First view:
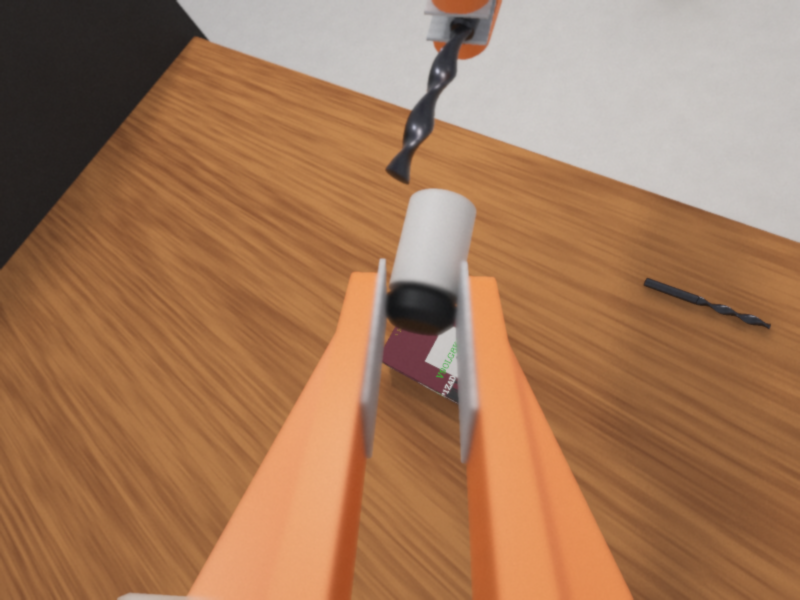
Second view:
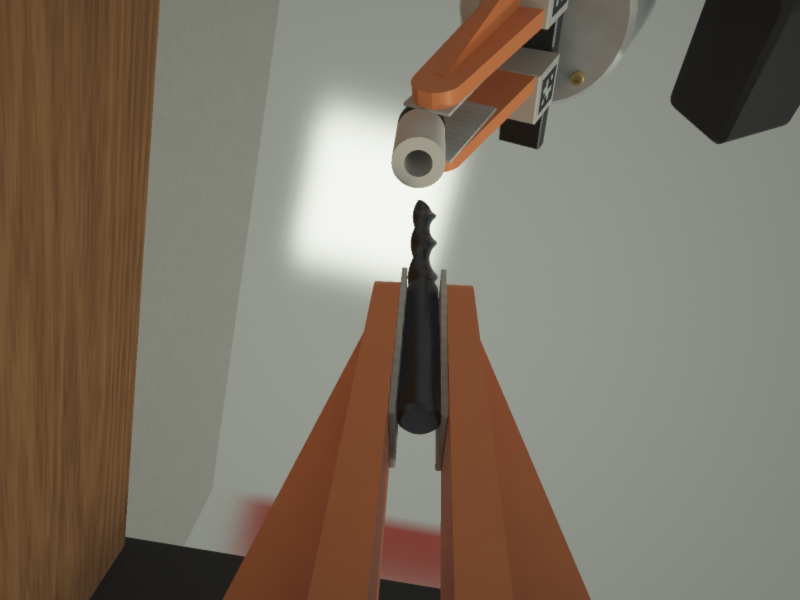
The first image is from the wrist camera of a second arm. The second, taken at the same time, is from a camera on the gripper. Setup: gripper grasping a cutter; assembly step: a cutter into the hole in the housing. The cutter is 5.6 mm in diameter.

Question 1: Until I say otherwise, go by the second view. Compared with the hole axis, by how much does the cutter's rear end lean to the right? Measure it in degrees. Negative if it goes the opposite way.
0
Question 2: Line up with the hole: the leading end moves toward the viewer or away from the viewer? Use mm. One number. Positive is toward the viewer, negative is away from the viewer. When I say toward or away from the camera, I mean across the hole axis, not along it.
9.6
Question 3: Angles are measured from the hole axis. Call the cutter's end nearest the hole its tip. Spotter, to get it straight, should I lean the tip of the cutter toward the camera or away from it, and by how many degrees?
Toward the camera, 9°
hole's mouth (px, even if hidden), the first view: (442, 207)
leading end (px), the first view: (397, 176)
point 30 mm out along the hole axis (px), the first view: (470, 81)
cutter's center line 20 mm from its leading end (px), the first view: (433, 94)
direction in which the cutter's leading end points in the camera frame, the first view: [-0.36, 0.90, -0.25]
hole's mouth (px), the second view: (418, 163)
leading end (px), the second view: (424, 209)
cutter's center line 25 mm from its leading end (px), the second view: (423, 258)
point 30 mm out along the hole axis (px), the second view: (412, 236)
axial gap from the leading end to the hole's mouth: 4.2 mm
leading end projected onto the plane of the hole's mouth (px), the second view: (425, 200)
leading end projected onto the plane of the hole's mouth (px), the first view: (392, 195)
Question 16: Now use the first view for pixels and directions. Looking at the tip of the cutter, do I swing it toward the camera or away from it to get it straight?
Toward
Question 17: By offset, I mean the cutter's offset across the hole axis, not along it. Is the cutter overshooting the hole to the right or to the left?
left
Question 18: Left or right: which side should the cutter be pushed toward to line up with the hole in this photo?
right
